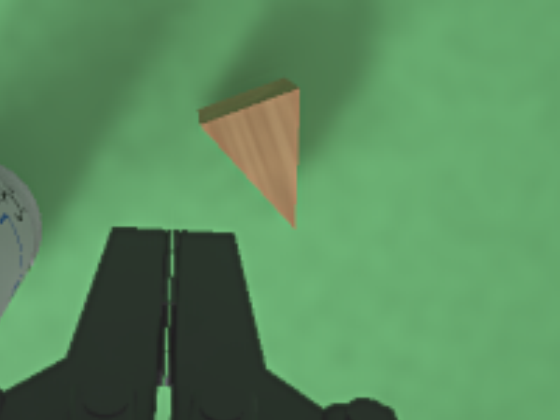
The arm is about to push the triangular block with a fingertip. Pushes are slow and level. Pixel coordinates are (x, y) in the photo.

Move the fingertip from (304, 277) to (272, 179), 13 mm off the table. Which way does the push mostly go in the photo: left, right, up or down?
up

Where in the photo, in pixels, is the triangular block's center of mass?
(259, 138)

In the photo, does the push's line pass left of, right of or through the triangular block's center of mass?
Through it

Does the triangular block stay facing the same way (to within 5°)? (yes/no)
yes
